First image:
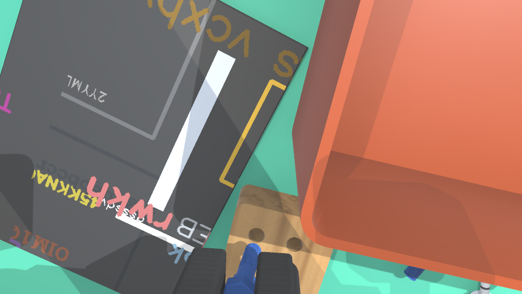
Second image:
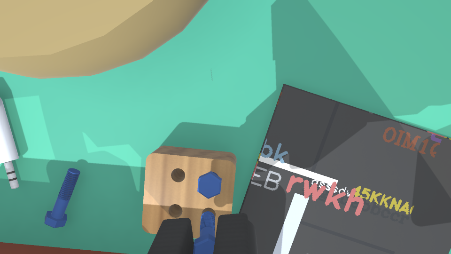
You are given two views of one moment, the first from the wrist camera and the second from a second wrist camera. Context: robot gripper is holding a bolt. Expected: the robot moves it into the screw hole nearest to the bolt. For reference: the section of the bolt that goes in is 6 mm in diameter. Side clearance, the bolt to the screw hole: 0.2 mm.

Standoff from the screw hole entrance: 7.9 mm
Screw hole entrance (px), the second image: x=208, y=214
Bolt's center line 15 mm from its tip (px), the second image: x=207, y=234

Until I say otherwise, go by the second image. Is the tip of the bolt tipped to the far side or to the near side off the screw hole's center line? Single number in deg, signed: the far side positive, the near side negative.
-1

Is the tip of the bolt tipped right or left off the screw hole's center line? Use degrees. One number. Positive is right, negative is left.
-6

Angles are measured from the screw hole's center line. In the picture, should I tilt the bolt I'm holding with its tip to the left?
No
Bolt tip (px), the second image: x=207, y=217
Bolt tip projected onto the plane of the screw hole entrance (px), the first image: x=254, y=239
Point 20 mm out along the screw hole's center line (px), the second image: x=203, y=233
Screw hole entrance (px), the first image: x=256, y=235
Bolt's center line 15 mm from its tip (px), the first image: x=246, y=272
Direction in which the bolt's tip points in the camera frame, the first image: [0.13, -0.24, 0.96]
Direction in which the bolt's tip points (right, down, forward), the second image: [-0.04, -0.16, 0.99]
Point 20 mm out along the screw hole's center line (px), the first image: x=252, y=265
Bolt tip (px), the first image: x=253, y=250
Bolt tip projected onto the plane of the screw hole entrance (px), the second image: x=209, y=210

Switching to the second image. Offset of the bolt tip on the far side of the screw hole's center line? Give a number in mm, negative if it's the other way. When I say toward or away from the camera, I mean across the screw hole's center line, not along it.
-1.8

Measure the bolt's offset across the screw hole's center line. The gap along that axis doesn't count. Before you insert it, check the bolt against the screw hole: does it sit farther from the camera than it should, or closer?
Closer
